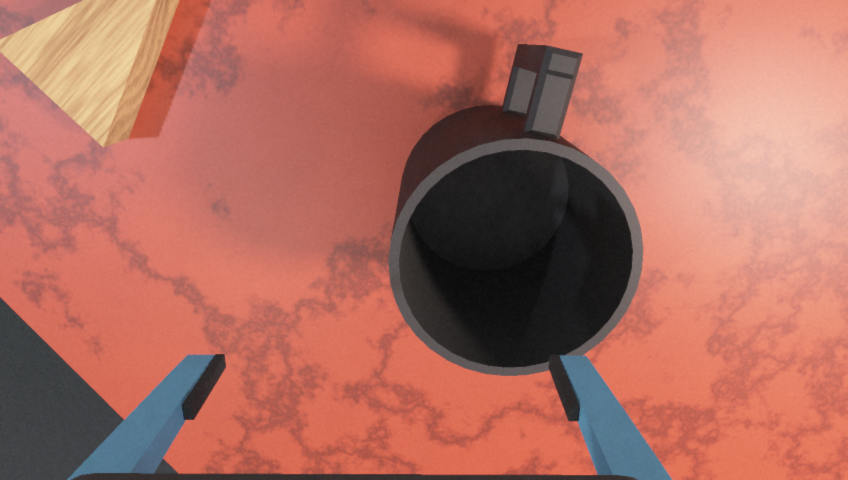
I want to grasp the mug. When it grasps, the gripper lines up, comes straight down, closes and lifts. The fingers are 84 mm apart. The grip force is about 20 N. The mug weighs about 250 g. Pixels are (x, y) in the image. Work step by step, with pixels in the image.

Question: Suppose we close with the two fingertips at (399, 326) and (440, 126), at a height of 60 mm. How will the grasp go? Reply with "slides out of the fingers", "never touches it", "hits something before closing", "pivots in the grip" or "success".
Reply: Way in: clear.
The fingers overlap it by 37 mm from their tips.
They meet a corner or a slope.
That's too steep for friction to hold.
Answer: slides out of the fingers
